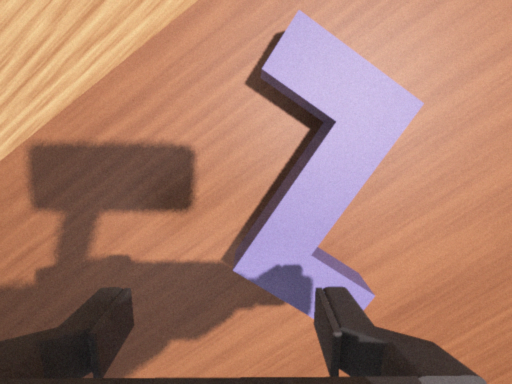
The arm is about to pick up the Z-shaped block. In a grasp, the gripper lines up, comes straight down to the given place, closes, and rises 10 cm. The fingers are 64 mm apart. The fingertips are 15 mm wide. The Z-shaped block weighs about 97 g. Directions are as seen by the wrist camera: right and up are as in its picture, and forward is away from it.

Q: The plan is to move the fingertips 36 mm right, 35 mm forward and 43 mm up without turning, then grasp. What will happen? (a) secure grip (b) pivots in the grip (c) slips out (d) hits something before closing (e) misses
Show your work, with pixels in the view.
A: Open fingertips: (239, 187) and (376, 187)
Their height above the table: 14 mm
Way in: clear.
The fingers overlap it by 10 mm from their tips.
Width at the pads: 38 mm
Once gripped, the pads press on it about 5° from head-on.
Weight: about 97 g
Center of mass: (317, 186), 0 mm horizontally from the middle of where it's gripped
The pads can hold that.
Answer: a

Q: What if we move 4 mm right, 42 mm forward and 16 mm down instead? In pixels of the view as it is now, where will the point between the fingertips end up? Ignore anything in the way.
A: (240, 306)

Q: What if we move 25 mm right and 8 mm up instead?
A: (294, 283)

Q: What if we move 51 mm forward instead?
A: (234, 269)

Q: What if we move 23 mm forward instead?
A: (229, 286)
